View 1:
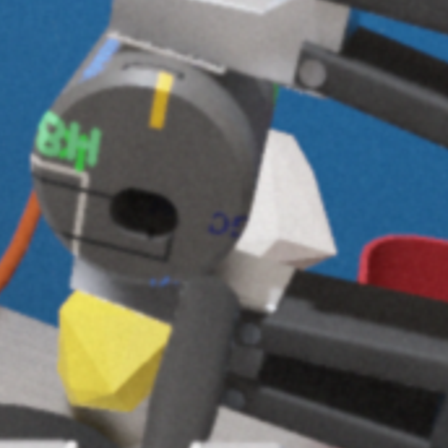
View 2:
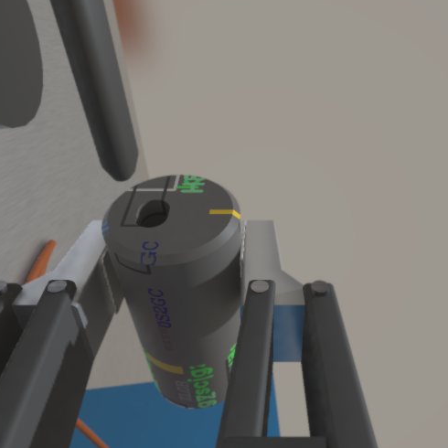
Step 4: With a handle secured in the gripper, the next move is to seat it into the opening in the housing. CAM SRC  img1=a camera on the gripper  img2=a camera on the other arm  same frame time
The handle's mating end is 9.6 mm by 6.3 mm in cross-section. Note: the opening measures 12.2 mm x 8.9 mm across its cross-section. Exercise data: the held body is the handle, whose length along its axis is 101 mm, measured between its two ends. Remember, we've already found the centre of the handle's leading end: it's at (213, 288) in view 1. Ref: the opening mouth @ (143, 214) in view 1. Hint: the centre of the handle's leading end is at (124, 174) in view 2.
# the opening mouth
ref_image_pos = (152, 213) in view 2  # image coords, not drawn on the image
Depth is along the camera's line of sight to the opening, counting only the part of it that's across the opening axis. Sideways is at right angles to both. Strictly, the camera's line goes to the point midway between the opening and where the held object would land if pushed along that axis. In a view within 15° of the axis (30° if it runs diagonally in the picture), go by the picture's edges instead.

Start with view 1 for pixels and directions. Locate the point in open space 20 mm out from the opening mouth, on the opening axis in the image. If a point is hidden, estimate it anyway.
(124, 261)
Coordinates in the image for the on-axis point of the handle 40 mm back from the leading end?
(181, 417)
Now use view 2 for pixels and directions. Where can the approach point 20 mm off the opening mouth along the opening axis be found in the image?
(138, 151)
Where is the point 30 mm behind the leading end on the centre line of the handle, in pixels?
(84, 26)
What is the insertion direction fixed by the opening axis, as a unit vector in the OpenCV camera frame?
[0.00, 0.73, 0.68]
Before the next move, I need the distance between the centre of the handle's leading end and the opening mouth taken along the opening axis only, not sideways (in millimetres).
23.5 mm
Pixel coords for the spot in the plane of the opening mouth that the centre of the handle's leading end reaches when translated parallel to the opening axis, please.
(145, 250)
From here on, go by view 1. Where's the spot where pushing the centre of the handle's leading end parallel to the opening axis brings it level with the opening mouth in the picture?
(228, 231)
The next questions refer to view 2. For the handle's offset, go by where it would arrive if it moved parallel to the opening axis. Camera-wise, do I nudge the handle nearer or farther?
farther
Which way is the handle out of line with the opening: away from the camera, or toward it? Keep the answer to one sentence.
It is out of line toward the camera.
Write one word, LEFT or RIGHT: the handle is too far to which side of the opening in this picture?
LEFT
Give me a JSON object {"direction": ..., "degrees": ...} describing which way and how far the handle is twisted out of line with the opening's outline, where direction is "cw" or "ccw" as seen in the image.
{"direction": "cw", "degrees": 12.0}
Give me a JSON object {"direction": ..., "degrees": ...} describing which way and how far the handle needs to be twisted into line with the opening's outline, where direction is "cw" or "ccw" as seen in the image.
{"direction": "ccw", "degrees": 12.0}
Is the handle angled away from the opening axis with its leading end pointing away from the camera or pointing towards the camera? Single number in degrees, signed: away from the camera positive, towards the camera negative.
0.0
